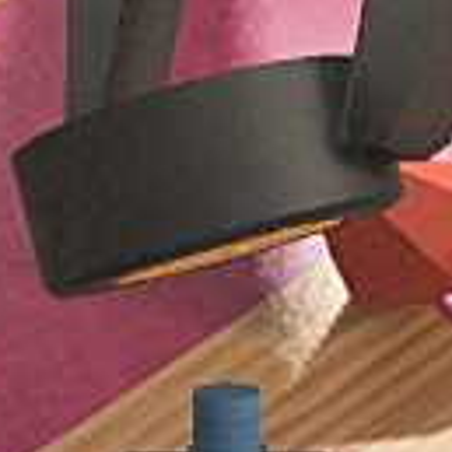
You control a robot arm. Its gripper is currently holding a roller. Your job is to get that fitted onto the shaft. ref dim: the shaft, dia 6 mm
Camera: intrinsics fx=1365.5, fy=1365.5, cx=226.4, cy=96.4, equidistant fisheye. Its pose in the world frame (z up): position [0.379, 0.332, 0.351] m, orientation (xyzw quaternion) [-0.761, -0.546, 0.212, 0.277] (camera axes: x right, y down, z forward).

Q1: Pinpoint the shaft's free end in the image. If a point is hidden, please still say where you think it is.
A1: (226, 390)

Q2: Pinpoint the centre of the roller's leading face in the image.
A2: (228, 252)

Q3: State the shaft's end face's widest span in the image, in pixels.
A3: 68

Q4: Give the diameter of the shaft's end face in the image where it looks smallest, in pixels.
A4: 17

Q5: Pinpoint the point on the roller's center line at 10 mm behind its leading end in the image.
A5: (198, 146)

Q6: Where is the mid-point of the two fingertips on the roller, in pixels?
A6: (234, 153)

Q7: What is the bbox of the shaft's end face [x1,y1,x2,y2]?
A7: [192, 382, 260, 399]

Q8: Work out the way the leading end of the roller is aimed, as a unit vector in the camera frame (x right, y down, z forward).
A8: [0.27, 0.95, -0.16]

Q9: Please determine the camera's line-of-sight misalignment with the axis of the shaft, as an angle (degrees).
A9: 76

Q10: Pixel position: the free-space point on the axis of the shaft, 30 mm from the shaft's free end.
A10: (226, 44)

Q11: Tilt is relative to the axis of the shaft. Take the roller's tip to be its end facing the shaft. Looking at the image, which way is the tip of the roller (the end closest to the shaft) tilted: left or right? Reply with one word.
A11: right

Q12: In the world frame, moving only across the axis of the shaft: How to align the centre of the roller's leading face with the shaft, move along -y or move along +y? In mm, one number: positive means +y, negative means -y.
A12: -1.3

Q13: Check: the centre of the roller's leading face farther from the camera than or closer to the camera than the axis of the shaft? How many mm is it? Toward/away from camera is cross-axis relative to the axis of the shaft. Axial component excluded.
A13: 5.7 mm farther

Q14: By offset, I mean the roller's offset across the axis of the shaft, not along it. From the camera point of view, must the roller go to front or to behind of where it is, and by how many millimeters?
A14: To front, 5.7 mm

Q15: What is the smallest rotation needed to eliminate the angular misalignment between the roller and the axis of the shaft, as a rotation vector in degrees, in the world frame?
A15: [-7, 14, -12]

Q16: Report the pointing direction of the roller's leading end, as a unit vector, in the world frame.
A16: [0.86, -0.01, -0.50]

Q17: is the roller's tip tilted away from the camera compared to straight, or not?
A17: no

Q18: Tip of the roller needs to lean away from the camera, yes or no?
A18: Yes

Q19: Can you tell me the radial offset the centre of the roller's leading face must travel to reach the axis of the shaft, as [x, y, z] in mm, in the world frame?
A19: [3.7, -1.3, 4.2]
